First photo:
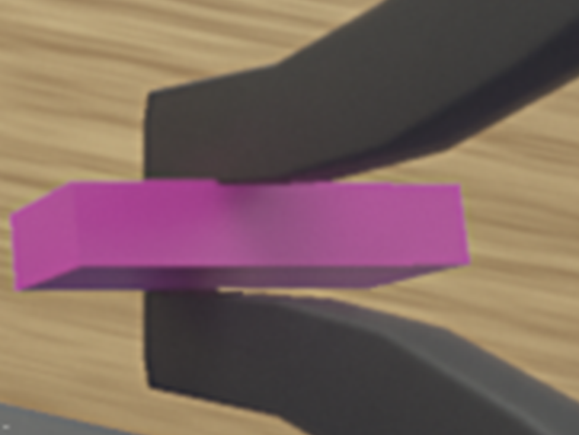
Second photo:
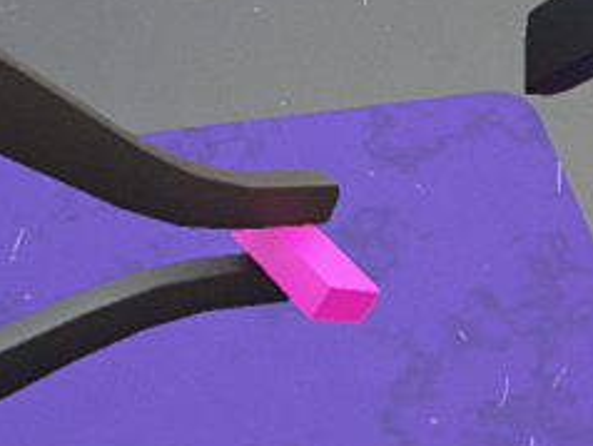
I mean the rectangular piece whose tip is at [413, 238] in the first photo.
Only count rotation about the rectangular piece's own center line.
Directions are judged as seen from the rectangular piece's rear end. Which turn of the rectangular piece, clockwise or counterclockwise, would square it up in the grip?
Clockwise
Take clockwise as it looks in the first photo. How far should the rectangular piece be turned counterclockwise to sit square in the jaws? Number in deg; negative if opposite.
-11
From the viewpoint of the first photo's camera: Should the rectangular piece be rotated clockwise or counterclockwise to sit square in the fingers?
Clockwise
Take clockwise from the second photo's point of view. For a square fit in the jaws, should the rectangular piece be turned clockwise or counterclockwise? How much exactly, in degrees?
11° counterclockwise
